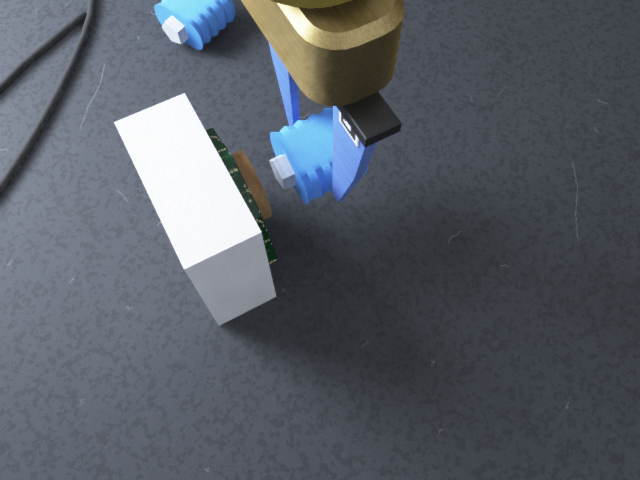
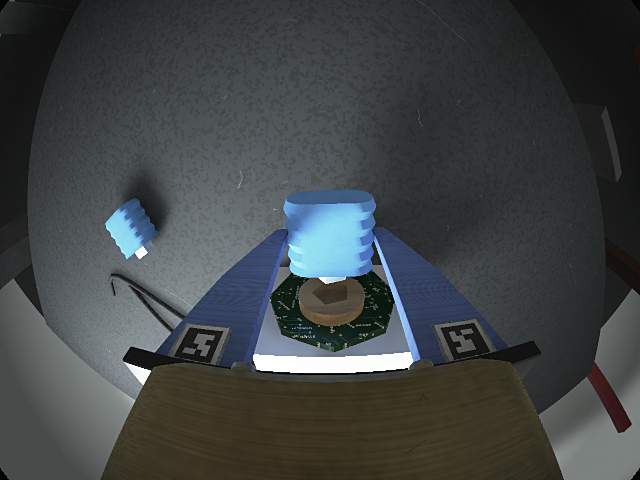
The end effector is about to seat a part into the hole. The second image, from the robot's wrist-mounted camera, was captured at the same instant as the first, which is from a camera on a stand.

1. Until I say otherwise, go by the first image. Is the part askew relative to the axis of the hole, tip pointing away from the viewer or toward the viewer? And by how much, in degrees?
0°
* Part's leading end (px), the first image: [276, 173]
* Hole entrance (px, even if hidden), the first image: [255, 183]
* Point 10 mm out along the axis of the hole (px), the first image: [271, 176]
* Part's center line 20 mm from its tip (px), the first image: [308, 159]
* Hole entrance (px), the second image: [331, 292]
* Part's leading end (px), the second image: [331, 274]
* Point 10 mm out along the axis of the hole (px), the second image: [331, 279]
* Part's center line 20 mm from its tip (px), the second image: [330, 243]
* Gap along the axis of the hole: 13.3 mm
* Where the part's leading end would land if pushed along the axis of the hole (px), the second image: [331, 292]
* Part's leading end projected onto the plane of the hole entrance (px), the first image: [255, 183]
